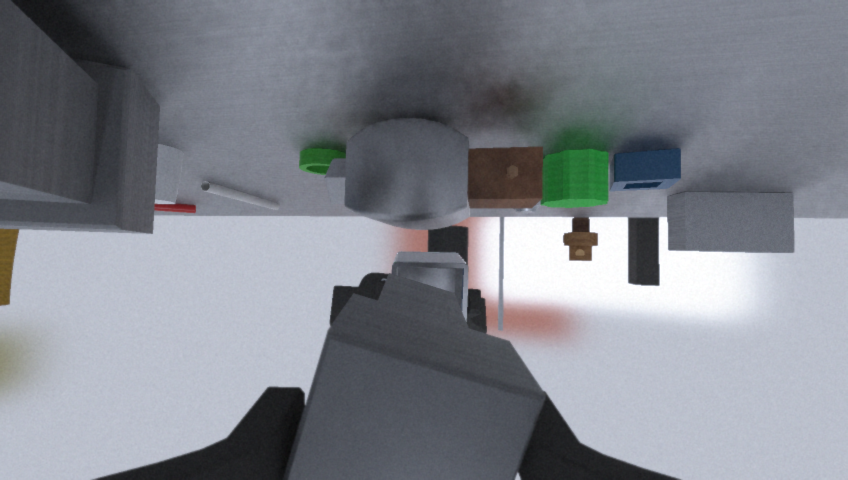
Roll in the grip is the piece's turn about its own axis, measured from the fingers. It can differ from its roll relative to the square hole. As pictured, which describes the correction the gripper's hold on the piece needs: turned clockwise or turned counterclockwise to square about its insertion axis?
It needs to be turned counterclockwise.

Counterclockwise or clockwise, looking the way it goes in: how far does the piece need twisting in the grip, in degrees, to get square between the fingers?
counterclockwise, 16 degrees

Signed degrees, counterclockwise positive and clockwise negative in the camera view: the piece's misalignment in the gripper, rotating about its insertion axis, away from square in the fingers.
-16°

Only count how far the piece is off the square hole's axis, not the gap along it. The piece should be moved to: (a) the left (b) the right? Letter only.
b

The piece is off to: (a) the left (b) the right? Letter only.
a

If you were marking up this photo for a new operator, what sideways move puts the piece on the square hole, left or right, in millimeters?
Right, 8.5 mm

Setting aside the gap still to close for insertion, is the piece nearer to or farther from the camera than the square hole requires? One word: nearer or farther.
nearer

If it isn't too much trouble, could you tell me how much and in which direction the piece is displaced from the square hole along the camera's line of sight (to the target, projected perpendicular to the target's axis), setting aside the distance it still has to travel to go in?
2.3 mm toward the camera

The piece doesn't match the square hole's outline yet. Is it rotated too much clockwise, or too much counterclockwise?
It's rotated too much clockwise.

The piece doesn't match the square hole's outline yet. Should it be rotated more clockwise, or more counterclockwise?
It should be rotated more counterclockwise.

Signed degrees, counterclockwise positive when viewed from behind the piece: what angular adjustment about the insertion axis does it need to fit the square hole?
+16
